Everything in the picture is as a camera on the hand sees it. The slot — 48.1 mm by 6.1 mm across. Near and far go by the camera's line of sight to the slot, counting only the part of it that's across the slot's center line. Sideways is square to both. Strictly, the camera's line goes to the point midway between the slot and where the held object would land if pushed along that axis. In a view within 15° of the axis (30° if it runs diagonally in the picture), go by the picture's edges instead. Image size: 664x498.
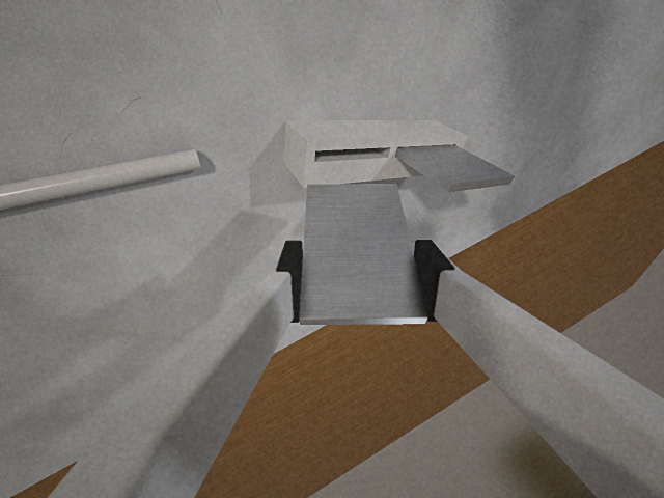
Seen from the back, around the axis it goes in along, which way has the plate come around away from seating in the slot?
Counterclockwise

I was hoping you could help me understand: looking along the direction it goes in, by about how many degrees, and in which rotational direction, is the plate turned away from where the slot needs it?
10° counterclockwise

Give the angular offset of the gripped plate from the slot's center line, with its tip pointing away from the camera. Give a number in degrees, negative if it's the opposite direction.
12

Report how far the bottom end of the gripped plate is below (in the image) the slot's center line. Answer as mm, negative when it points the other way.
14

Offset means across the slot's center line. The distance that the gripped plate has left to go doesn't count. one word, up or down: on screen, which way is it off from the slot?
down

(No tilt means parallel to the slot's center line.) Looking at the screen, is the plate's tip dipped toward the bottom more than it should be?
No

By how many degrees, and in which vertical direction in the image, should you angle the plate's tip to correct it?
24° down

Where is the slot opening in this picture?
(354, 154)

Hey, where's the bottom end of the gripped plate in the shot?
(351, 187)

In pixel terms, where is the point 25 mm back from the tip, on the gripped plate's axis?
(354, 220)

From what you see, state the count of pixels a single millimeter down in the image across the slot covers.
1.9

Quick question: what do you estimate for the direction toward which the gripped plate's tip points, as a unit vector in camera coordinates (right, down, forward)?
[-0.01, -0.76, 0.65]

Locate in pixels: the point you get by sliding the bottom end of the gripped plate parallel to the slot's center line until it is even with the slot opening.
(337, 174)

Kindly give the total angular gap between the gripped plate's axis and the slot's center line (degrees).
26
